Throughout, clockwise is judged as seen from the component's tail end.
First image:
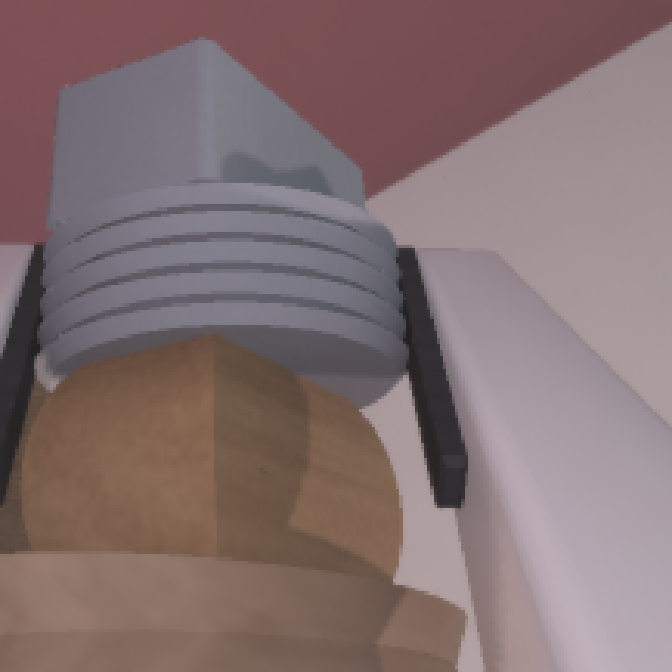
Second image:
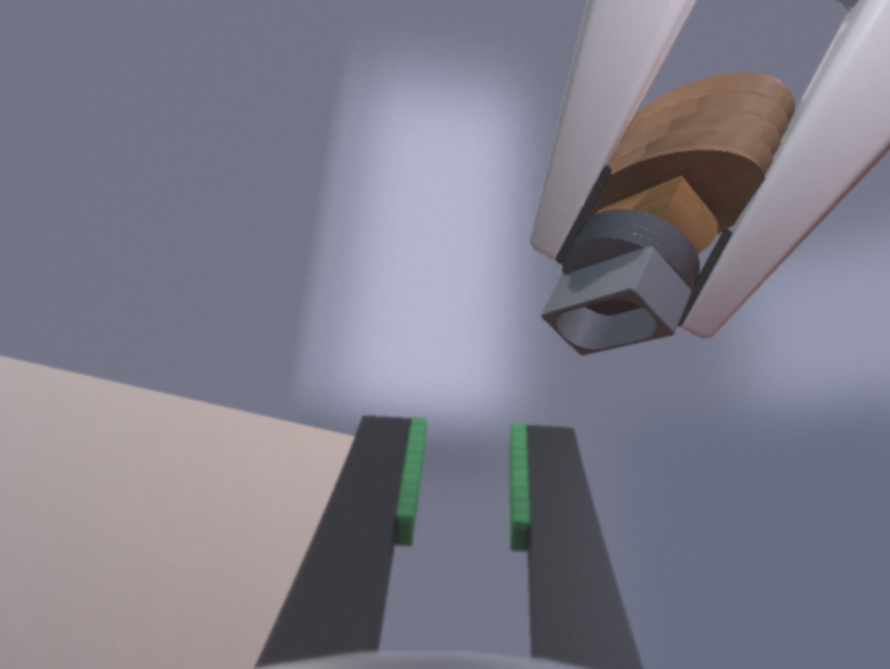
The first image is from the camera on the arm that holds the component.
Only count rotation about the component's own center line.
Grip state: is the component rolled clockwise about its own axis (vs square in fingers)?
No
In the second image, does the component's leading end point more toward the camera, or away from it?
Toward
